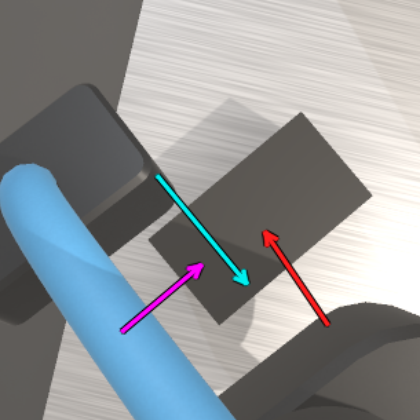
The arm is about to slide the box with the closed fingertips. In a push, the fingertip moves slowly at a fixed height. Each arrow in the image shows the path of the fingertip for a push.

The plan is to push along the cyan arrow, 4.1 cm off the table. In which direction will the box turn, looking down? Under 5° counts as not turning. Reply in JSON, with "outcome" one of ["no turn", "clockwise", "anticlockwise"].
{"outcome": "anticlockwise"}

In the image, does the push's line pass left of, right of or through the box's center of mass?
Left of it

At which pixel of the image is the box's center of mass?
[257, 219]

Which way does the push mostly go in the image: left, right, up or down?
down

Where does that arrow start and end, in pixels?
From [157, 176] to [246, 283]
